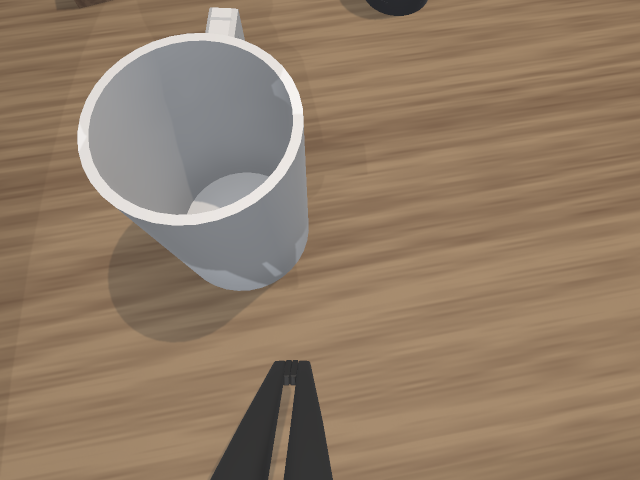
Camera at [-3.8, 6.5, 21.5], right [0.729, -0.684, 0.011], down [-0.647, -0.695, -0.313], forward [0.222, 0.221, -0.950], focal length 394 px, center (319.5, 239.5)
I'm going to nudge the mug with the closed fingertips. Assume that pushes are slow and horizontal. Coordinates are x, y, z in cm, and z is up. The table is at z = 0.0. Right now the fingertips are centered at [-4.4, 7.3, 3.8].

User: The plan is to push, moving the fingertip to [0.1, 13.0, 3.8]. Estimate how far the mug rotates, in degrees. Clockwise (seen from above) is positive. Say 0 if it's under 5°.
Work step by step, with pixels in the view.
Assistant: The push goes from [292, 364] to [282, 208].
In the view, it goes mostly up.
The center of mass is at [229, 182]. Projected to the push's height, it's at [232, 188].
The push's line passes right of the center of mass.
Pushing up, right of the center of mass, turns it counterclockwise.
Answer: -16

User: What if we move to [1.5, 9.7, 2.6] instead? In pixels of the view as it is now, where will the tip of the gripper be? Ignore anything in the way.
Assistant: [349, 245]

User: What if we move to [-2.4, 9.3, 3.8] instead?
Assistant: [295, 300]

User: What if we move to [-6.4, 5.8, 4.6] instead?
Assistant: [278, 430]
